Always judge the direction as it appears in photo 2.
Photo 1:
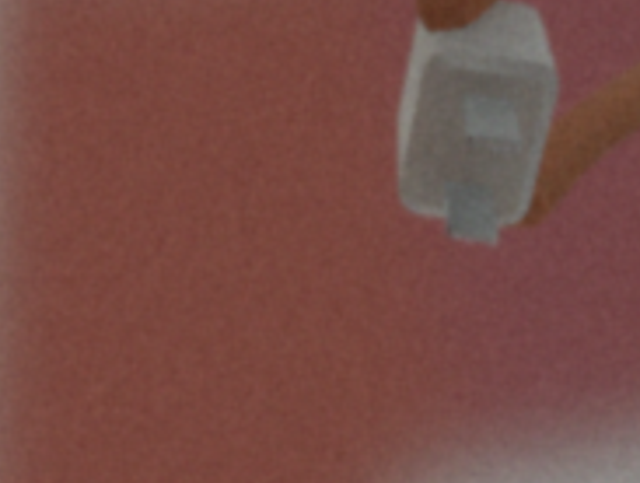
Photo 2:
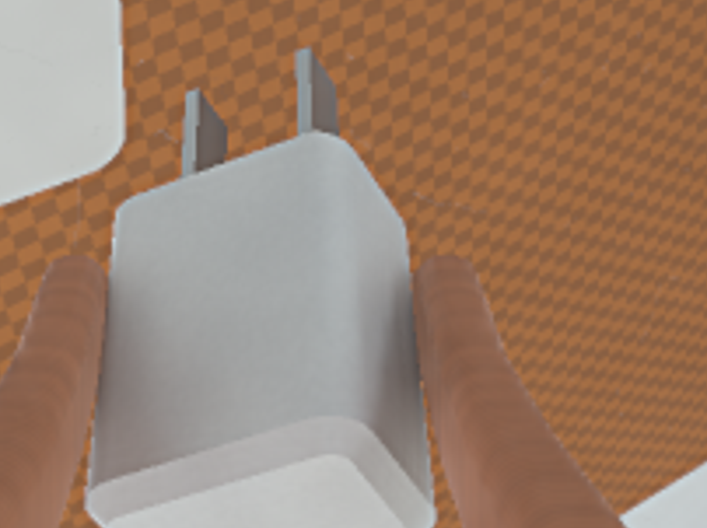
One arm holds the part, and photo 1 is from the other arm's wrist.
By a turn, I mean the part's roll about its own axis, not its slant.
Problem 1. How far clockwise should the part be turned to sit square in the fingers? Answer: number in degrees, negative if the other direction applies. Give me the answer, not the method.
27
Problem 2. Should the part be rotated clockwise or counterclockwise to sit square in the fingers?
clockwise
